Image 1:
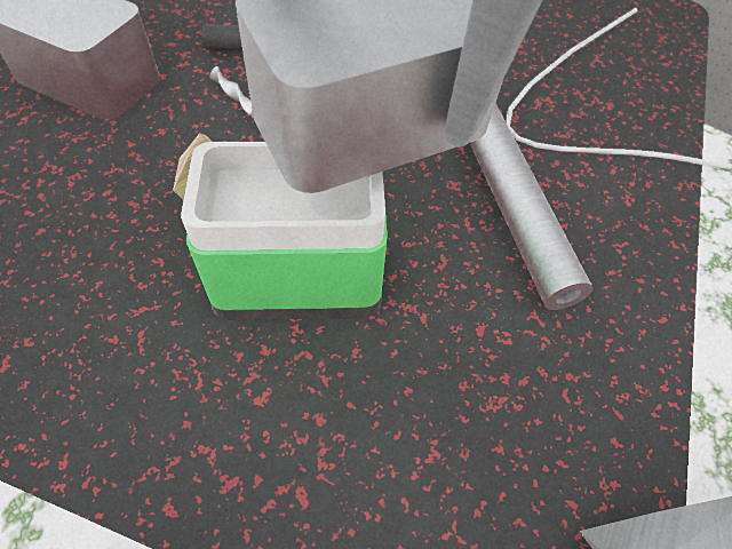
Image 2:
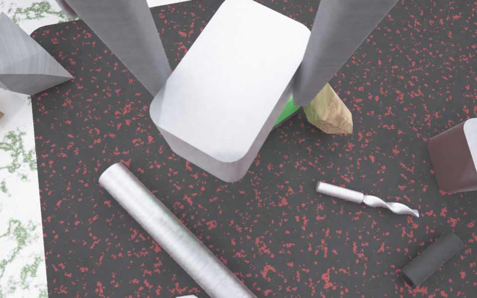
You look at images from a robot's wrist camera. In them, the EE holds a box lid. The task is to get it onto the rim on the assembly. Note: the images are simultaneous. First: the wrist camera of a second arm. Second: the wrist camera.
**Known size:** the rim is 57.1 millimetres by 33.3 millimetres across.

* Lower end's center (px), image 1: (371, 119)
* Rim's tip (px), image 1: (285, 181)
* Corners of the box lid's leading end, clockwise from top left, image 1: (245, 104), (432, 53), (497, 134), (295, 200)
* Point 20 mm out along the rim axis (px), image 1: (279, 129)
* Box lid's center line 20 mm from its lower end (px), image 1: (375, 61)
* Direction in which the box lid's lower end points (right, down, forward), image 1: [-0.05, 0.52, 0.85]
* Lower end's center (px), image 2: (234, 110)
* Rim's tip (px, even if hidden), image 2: (258, 76)
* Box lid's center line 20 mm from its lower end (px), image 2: (234, 90)
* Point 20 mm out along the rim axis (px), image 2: (263, 55)
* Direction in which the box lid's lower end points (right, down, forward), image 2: [0.00, 0.29, 0.96]
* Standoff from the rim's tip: 12 mm
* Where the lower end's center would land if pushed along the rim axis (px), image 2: (234, 120)
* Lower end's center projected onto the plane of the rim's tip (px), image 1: (369, 151)
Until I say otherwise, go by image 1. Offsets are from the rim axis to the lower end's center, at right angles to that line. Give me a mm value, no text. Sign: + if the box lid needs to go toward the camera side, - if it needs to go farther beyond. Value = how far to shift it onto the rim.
12
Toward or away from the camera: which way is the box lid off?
Away from the camera
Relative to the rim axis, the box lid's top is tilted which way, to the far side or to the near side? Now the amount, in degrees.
2° to the near side
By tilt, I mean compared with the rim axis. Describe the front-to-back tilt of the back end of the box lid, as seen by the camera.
Leaning toward the camera
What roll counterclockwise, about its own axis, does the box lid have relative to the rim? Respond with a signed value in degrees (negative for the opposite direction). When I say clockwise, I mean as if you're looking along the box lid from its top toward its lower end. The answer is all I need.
23
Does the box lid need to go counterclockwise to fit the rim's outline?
No
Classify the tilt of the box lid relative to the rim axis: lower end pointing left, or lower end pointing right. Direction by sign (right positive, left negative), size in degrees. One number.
-1
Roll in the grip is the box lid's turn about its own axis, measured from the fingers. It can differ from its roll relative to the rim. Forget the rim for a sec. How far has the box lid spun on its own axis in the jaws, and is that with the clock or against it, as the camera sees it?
31 degrees with the clock
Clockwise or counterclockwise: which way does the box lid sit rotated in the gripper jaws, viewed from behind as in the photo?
Clockwise
